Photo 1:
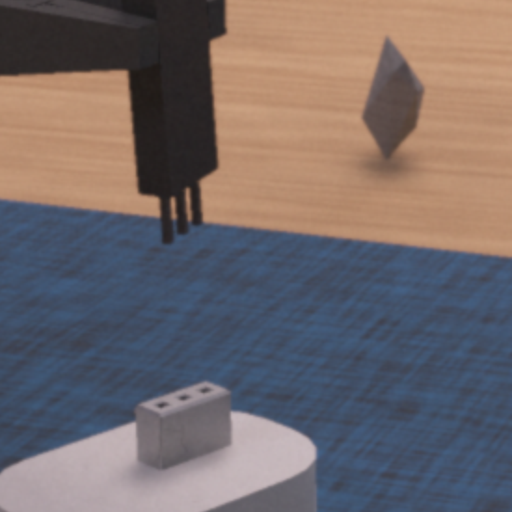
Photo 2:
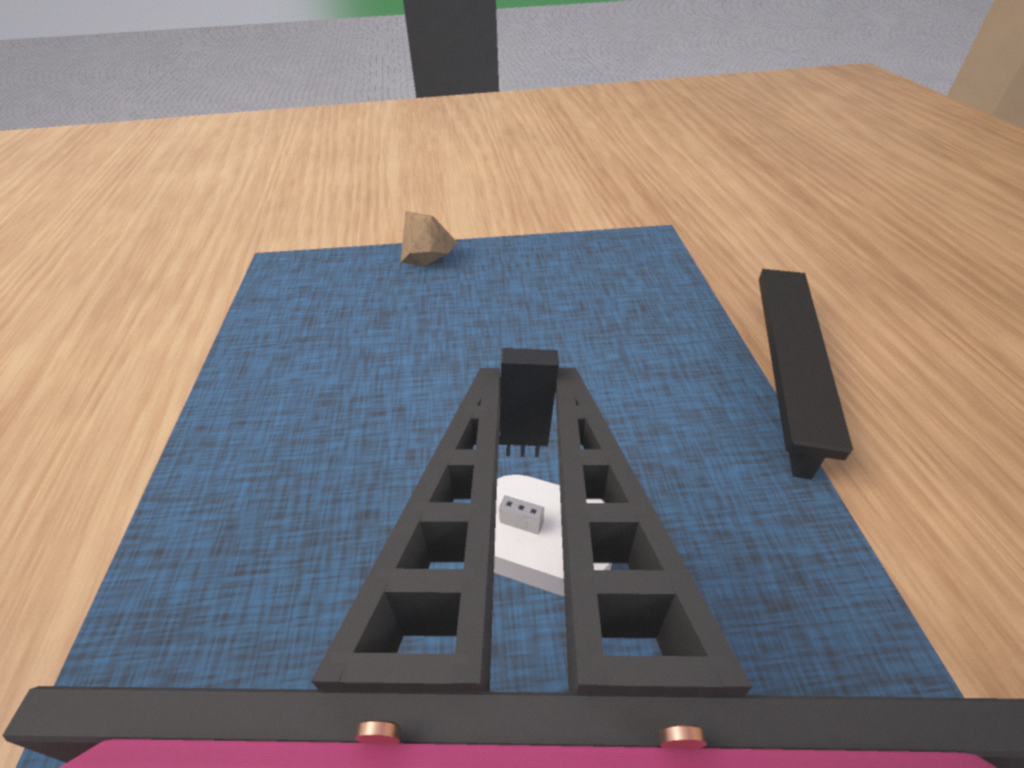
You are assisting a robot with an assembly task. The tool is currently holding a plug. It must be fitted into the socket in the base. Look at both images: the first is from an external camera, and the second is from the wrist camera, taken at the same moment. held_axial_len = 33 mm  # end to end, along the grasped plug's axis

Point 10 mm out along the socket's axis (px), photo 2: (521, 485)
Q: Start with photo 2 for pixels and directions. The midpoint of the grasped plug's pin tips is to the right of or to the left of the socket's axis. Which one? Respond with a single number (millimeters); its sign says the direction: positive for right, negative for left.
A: 0.5
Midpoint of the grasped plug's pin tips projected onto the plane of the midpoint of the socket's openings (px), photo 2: (523, 504)
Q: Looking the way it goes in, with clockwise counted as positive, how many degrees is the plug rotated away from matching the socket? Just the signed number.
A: -19
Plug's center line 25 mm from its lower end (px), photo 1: (167, 32)
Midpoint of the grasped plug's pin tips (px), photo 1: (183, 233)
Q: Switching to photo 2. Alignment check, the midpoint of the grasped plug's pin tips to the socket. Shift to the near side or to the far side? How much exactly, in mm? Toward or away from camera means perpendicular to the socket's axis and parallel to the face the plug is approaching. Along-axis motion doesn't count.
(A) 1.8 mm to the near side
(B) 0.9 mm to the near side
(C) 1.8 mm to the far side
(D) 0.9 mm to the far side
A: B
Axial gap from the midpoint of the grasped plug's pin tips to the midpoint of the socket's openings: 21.6 mm
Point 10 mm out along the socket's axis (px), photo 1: (181, 321)
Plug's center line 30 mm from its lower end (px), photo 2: (529, 367)
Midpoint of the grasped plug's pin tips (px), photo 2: (522, 455)
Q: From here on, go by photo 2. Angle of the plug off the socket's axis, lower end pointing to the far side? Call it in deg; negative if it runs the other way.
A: 1
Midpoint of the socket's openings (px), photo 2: (521, 507)
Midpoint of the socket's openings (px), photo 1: (183, 397)
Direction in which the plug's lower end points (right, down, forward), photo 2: [-0.03, 0.70, 0.72]
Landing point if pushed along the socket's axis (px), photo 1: (187, 399)
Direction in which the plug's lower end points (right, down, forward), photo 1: [0.00, 0.91, 0.41]
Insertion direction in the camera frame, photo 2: [0.02, 0.71, 0.70]
